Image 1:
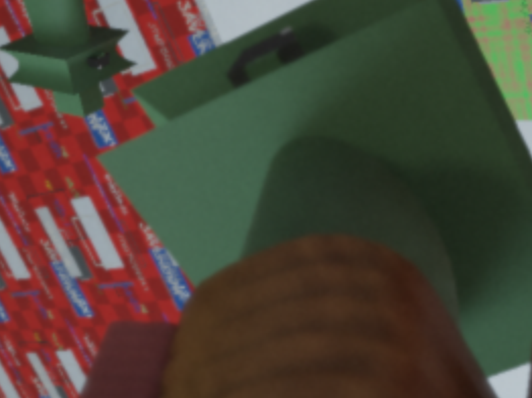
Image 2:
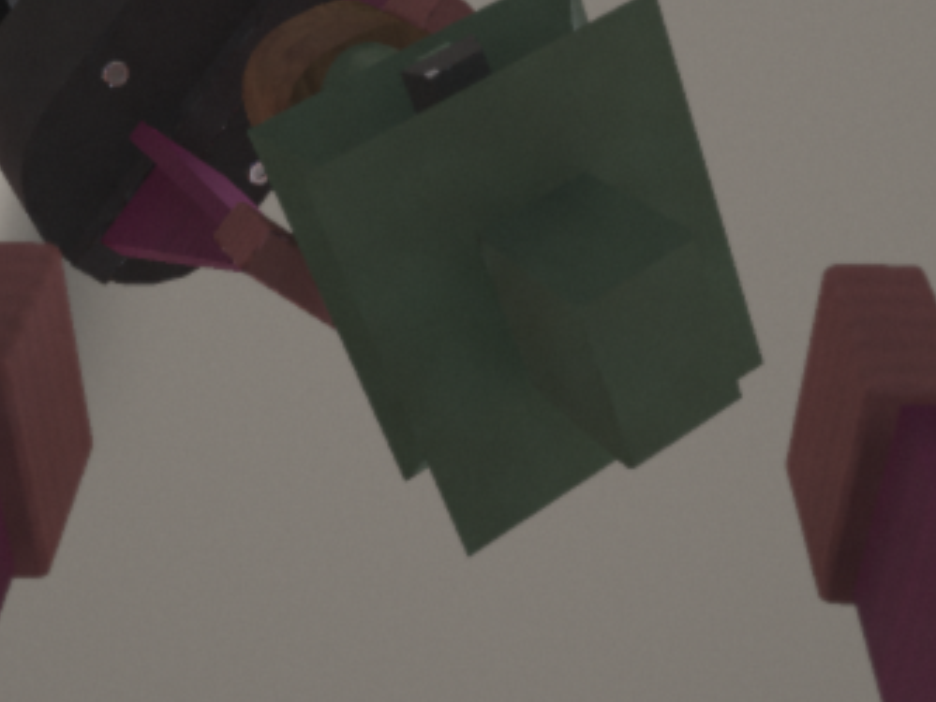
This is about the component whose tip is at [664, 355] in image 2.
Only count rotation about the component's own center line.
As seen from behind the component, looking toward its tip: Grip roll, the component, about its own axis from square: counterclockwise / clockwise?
counterclockwise
